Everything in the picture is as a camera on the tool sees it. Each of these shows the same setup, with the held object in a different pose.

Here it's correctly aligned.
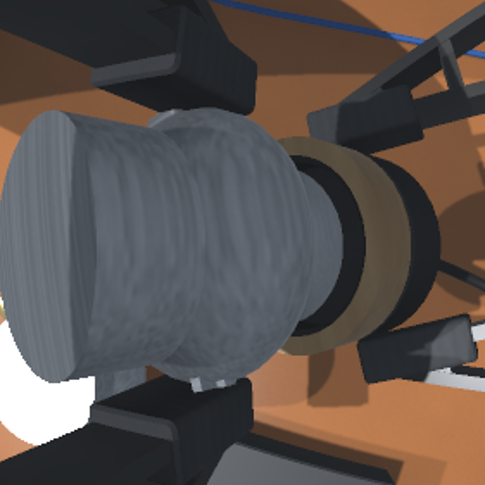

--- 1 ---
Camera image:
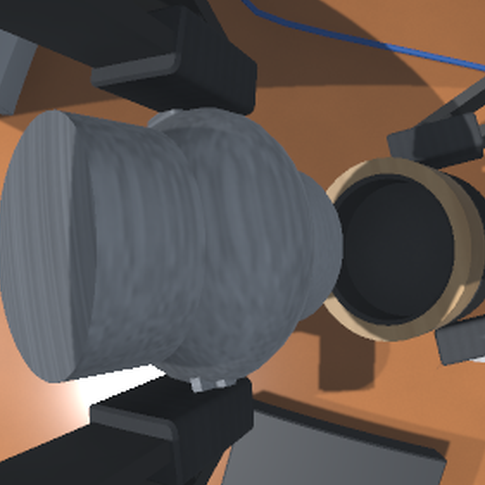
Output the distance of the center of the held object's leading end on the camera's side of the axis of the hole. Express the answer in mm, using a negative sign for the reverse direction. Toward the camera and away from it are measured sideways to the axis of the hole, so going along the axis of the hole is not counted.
-6.1
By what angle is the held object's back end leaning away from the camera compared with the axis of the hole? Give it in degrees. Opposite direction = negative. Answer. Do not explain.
0
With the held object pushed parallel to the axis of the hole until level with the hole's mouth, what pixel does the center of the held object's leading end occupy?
(357, 245)

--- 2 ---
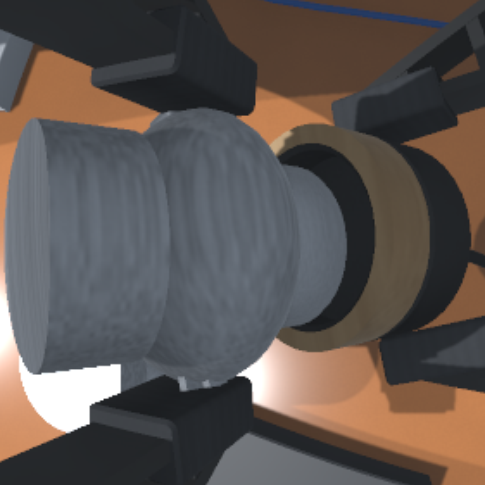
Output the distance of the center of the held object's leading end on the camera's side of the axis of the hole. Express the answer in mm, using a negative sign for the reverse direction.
-1.5
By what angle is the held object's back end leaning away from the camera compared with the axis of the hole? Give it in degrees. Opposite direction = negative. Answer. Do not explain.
0
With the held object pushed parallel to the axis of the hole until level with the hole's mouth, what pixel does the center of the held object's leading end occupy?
(295, 246)

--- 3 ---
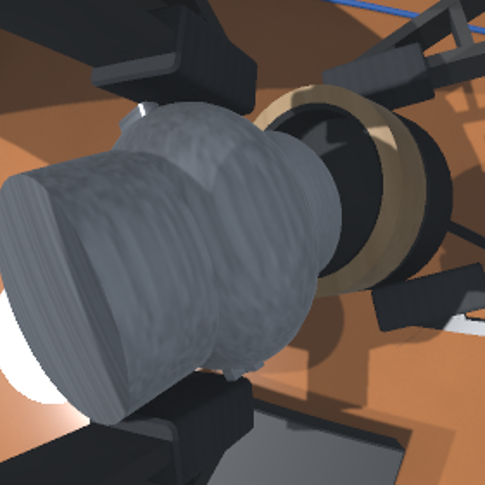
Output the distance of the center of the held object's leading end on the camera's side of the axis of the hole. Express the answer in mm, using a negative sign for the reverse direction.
-1.2
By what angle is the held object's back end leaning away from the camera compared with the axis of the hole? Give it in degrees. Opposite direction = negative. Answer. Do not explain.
-3
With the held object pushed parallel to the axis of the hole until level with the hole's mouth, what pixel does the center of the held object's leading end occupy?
(296, 208)

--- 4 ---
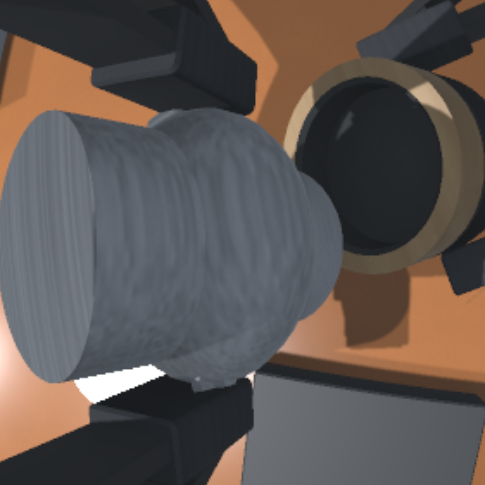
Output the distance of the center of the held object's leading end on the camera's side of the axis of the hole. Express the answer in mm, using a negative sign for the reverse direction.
-10.6
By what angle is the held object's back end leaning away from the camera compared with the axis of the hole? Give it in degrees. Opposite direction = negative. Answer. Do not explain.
-6
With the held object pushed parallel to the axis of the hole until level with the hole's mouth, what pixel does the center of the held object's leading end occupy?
(323, 236)

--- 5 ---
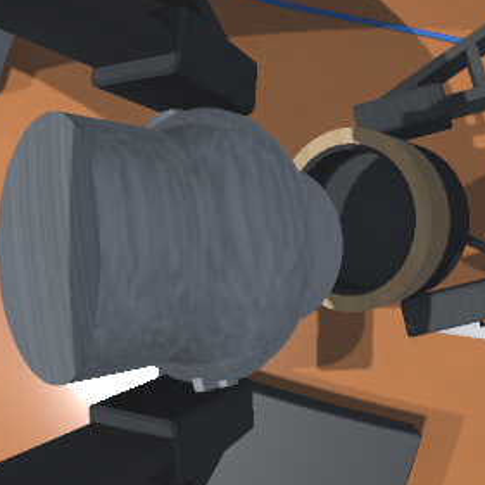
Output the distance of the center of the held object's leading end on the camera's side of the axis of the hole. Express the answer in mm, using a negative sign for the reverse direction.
-0.1
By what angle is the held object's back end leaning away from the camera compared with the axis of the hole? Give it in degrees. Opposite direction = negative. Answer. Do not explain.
0
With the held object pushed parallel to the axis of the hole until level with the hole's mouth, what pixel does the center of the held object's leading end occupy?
(345, 240)

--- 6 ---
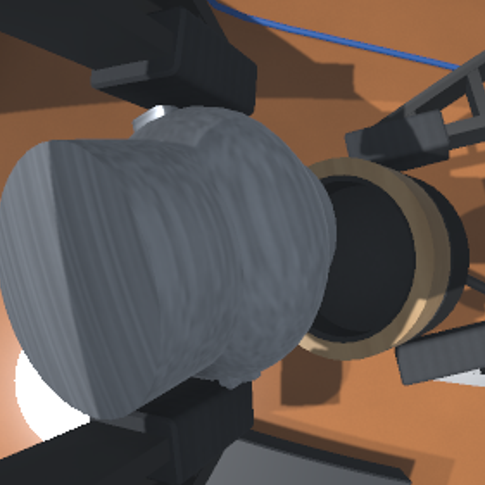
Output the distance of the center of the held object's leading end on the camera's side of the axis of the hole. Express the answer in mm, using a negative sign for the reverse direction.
-6.6
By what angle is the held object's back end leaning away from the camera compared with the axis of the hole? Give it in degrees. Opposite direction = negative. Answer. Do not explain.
-6
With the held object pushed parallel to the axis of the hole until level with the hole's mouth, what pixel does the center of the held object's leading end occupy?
(307, 229)

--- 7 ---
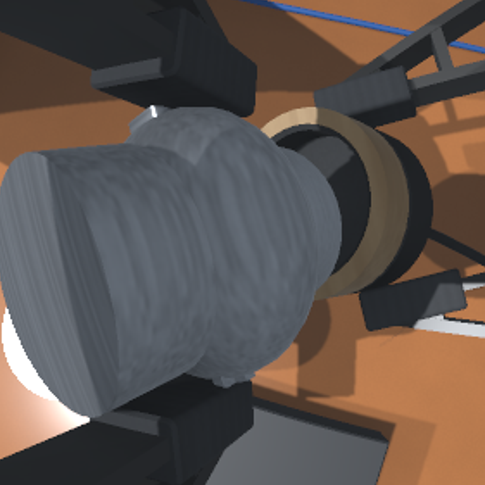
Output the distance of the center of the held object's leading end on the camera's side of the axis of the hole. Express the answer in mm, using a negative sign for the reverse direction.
+4.5
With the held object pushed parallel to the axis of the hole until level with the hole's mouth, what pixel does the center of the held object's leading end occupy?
(316, 225)
